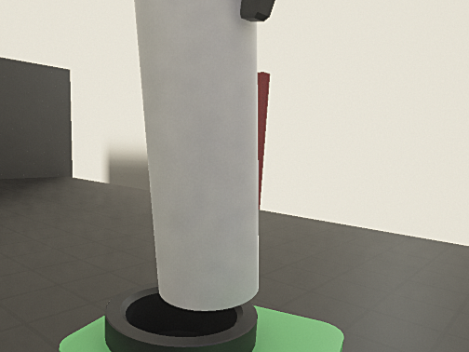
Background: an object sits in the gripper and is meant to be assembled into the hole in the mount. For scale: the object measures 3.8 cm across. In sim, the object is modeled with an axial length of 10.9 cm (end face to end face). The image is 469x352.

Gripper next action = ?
Tilt the object's rear end 5.2° to the right and 4.7° further from the camera, pivoting on its lower end. Move the object 9.8 mm to the left. Then guide it straight in.

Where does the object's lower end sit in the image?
(208, 286)

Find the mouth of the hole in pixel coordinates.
(181, 307)

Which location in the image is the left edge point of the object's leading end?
(159, 287)

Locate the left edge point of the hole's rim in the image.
(126, 304)

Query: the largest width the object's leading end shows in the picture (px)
100 px

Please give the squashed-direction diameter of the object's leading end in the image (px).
44 px

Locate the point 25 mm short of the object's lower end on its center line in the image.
(205, 223)

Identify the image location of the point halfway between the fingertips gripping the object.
(195, 21)

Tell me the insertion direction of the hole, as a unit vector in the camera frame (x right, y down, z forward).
[-0.04, 0.98, 0.21]

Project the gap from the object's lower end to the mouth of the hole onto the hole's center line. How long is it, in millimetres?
8.5 mm

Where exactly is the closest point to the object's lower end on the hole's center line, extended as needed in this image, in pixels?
(182, 286)

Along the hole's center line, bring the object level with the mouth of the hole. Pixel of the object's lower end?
(207, 306)
